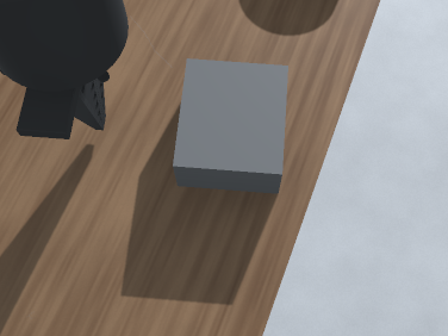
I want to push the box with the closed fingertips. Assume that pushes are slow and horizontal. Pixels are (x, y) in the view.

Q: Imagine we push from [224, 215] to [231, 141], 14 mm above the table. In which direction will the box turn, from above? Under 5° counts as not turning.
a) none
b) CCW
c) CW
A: a
